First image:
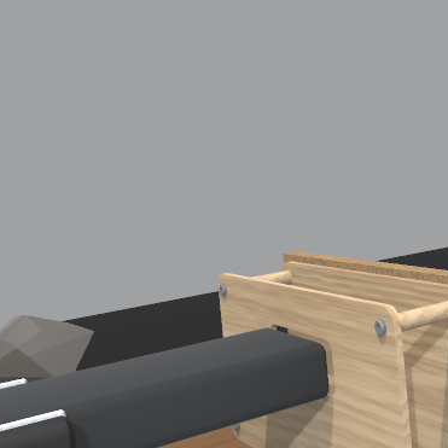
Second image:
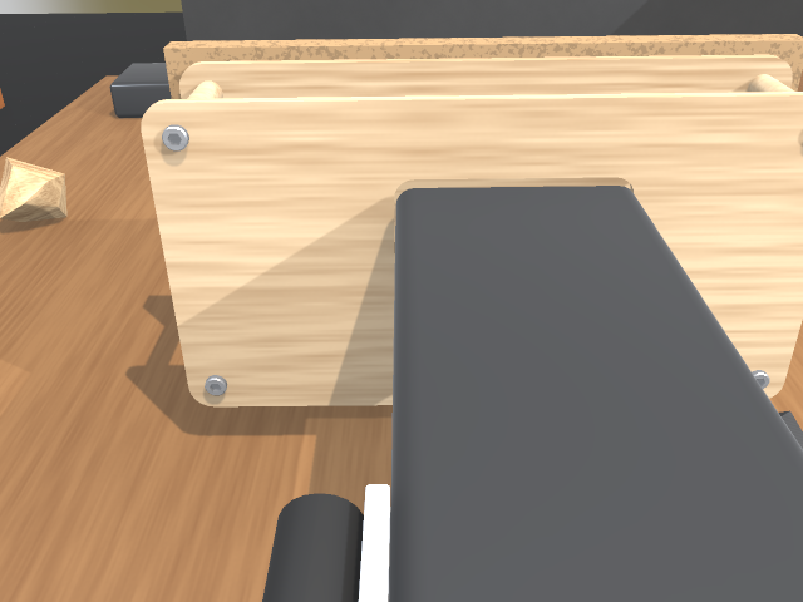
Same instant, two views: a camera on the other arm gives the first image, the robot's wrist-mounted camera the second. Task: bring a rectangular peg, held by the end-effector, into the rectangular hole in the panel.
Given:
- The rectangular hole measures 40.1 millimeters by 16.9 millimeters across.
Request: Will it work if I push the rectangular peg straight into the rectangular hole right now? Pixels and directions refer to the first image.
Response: Yes. It's lined up and straight, so guide it straight in.

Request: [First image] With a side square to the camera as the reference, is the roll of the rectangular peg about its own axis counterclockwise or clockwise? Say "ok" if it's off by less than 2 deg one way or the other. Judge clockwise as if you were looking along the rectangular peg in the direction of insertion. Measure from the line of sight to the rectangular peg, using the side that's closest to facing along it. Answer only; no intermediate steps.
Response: Clockwise
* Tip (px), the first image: (297, 360)
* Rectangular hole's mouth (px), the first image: (300, 358)
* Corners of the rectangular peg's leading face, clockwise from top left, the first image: (268, 329), (325, 346), (329, 393), (272, 372)
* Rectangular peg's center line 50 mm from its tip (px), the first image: (129, 404)
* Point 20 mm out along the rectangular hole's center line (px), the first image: (239, 374)
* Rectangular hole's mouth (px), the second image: (512, 225)
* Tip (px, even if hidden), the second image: (512, 229)
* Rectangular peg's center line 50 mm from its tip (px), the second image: (565, 412)
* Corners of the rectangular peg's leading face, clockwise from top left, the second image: (403, 192), (627, 189), (617, 264), (404, 266)
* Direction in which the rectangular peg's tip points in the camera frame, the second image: [0.00, -0.51, 0.86]
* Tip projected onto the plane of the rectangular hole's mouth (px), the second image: (511, 226)
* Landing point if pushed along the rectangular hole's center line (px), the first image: (300, 359)
